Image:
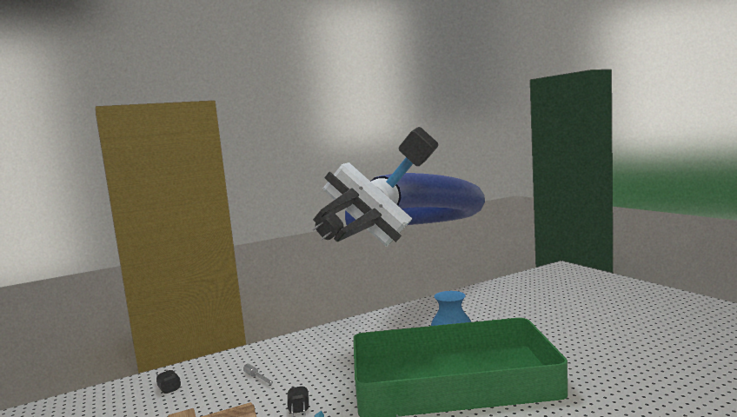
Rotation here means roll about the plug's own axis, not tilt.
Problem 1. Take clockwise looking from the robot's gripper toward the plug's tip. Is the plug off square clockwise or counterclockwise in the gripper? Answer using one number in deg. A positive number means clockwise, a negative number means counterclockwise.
-8

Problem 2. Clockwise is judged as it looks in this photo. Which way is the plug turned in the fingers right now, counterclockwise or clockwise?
Clockwise

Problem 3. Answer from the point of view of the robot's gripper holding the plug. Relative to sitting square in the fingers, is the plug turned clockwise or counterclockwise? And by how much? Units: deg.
Counterclockwise, 8°
